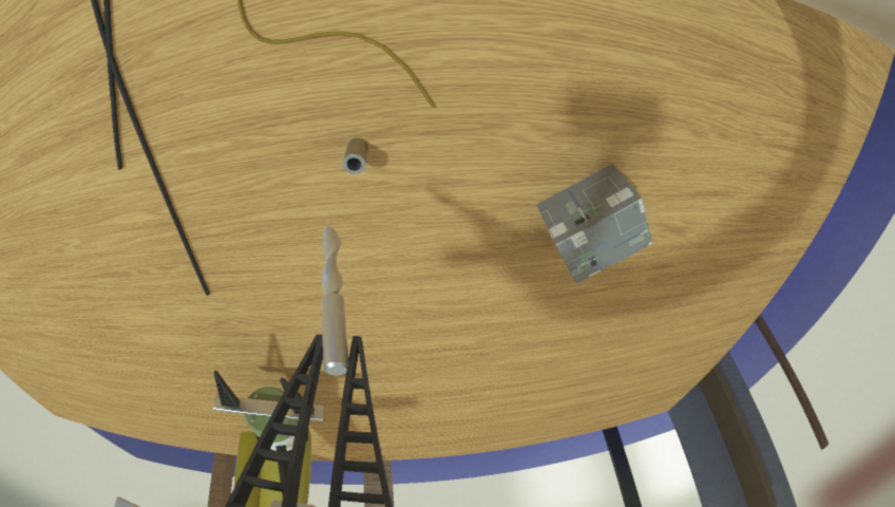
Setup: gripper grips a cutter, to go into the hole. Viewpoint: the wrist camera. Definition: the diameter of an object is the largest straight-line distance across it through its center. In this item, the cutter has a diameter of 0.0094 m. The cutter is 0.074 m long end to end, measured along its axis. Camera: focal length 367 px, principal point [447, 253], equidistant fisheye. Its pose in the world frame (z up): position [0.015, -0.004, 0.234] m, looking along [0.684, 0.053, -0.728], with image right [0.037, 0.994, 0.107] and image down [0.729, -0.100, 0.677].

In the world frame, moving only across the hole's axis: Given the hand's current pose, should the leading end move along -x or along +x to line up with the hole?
+x
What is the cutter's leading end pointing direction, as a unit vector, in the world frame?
[-0.06, -0.12, -0.99]
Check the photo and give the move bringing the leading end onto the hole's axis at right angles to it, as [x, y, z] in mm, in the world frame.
[2.4, 3.6, 0.0]
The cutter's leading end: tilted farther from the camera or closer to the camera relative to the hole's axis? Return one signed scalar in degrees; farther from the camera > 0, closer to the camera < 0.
-1
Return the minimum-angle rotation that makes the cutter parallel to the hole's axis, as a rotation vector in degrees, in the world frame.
[7, -4, 0]
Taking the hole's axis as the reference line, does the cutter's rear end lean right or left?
right
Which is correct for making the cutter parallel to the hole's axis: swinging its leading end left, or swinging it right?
right
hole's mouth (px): [353, 164]
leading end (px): [331, 232]
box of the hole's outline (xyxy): [346, 157, 361, 170]
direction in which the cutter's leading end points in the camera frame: [-0.23, -0.70, 0.67]
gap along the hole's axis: 71.3 mm
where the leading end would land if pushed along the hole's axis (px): [347, 161]
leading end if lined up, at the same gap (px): [340, 235]
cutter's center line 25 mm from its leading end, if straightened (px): [324, 269]
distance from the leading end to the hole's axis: 4.3 mm
